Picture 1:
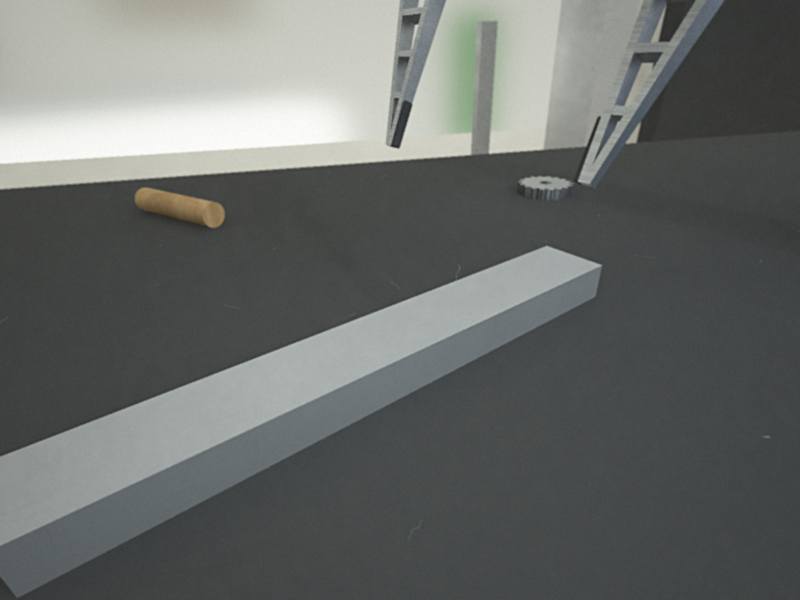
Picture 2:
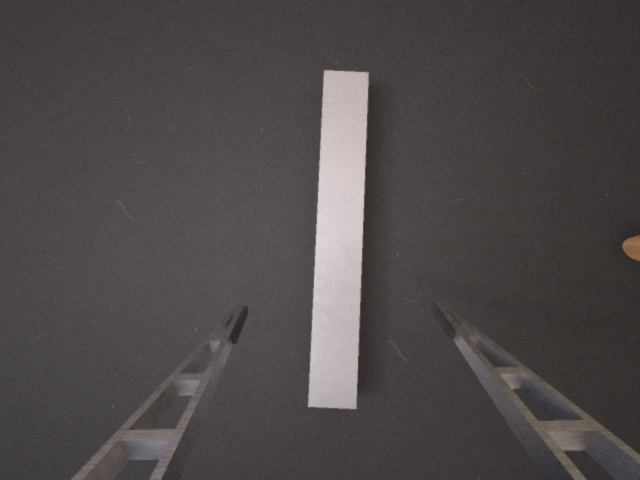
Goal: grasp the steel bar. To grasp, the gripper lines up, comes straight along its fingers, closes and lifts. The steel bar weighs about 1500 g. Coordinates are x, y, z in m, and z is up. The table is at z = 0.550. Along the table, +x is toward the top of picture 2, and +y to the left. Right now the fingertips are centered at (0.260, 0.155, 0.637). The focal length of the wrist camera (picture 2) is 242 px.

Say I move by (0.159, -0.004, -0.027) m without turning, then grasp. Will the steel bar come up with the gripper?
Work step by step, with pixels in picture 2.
Open fingertips: (269, 53) and (411, 51)
Their height above the table: 0.060 m
Way in: clear.
Between the pads: nothing. They close 0.043 m short of it.
Answer: No.
